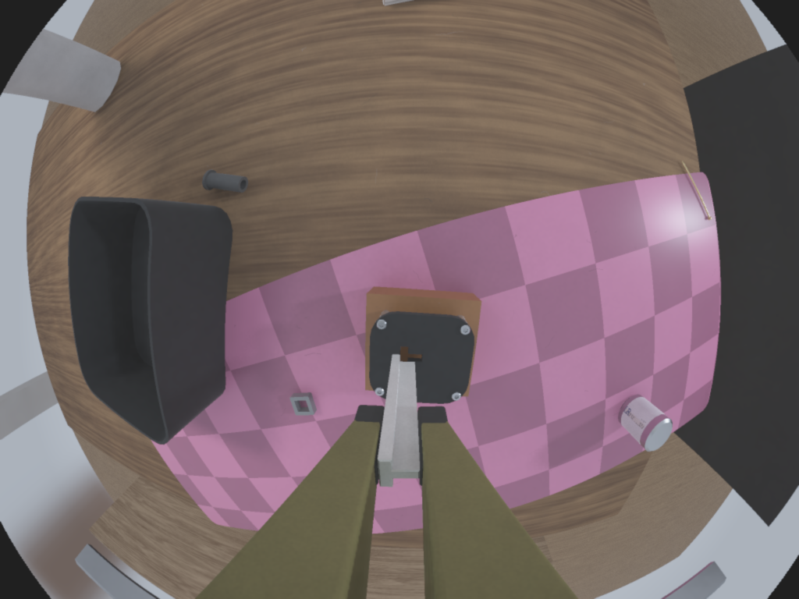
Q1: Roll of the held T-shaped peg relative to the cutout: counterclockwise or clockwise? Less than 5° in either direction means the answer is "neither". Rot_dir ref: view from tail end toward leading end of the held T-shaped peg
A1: neither
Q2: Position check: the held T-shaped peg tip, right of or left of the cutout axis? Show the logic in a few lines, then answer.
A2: Leading end at [403, 364], cutout at [410, 357]
Gap along the axis ≈ 5.3 mm
Pushed straight in, it lands at [404, 360]
Its miss has a component of 6.3 px left
Scale that way ≈ 2.06 px/mm
Offset = 6.3 / 2.06 = 3.1 mm
Answer: Left
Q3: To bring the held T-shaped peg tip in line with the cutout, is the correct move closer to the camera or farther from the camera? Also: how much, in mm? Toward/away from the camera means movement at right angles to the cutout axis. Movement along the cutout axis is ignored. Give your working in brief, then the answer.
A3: Leading end at [403, 364], cutout at [410, 357]
Gap along the axis ≈ 5.3 mm
Pushed straight in, it lands at [404, 360]
Its miss has a component of 3.0 px farther from the camera
Scale that way ≈ 1.88 px/mm
Offset = 3.0 / 1.88 = 1.6 mm
Answer: 1.6 mm closer
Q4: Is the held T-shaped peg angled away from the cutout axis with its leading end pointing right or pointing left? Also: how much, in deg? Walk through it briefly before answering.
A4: Leading end at [403, 364]
50 mm back along its center line: [400, 427]
If it were straight, that would be at [395, 428]
The difference has a component of 5.4 px right
At about 3.2 px/mm, that's 5.4 / 3.2 = 1.7 mm
Its tail end leans asin(1.7 / 50) = 2° that way, so its leading end points left
Answer: 2° left
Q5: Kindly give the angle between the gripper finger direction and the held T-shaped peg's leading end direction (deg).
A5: 0
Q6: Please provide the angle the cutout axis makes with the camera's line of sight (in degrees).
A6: 23
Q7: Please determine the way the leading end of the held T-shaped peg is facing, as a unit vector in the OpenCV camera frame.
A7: [0.00, -0.22, 0.98]
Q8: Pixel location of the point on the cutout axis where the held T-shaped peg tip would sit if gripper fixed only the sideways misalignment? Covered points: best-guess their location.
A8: [410, 362]
